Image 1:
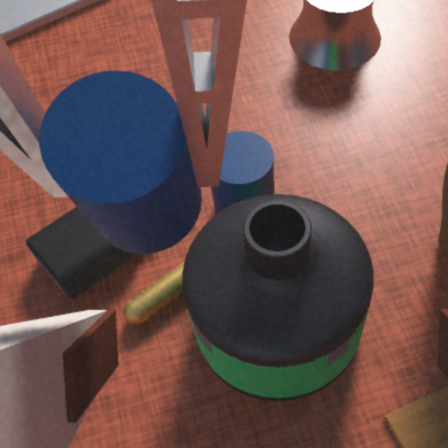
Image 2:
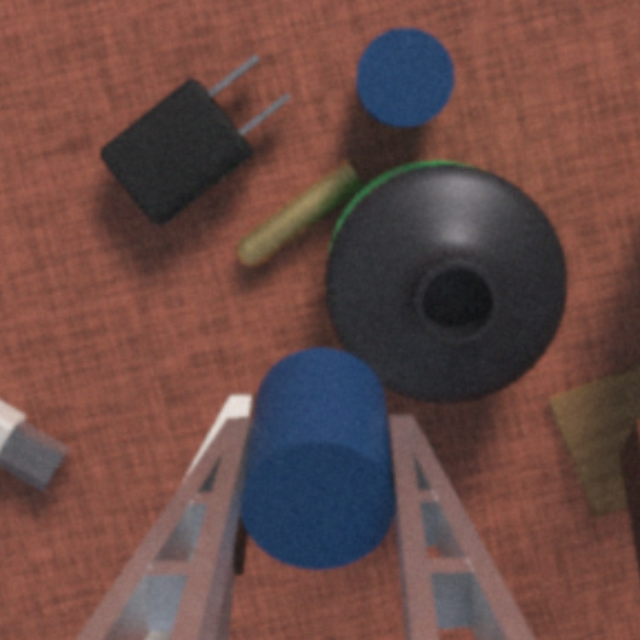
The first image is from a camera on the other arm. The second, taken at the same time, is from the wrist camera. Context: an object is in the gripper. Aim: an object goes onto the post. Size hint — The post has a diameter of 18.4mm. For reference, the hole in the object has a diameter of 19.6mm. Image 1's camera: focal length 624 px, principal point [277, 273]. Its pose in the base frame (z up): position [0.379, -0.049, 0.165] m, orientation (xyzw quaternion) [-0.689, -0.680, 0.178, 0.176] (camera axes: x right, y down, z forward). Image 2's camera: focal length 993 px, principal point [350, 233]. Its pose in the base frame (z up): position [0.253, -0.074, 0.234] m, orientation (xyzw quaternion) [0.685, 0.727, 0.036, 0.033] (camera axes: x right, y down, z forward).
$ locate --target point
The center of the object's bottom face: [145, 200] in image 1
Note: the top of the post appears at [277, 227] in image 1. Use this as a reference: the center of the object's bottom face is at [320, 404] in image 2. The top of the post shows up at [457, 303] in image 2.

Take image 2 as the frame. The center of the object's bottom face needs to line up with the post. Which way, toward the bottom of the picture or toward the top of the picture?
up
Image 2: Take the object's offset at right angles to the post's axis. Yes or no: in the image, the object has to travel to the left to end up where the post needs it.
No
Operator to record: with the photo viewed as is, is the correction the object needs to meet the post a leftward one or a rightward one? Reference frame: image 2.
Rightward
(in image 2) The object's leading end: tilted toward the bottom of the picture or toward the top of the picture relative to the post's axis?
up
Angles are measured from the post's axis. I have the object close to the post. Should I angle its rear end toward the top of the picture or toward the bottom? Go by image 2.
Top
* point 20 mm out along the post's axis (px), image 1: [276, 181]
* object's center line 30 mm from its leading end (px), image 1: [112, 136]
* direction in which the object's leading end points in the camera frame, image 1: [-0.03, 0.24, 0.97]
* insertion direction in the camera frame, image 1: [0.01, 0.48, 0.87]
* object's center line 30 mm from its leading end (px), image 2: [317, 506]
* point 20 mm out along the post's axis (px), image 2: [469, 320]
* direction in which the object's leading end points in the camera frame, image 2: [-0.01, -0.36, 0.93]
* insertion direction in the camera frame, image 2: [0.00, -0.10, 1.00]
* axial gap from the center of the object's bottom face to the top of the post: 33.4 mm
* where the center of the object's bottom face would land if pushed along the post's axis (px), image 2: [325, 363]
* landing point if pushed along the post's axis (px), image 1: [170, 276]
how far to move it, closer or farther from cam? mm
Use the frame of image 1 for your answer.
farther, 10.0 mm
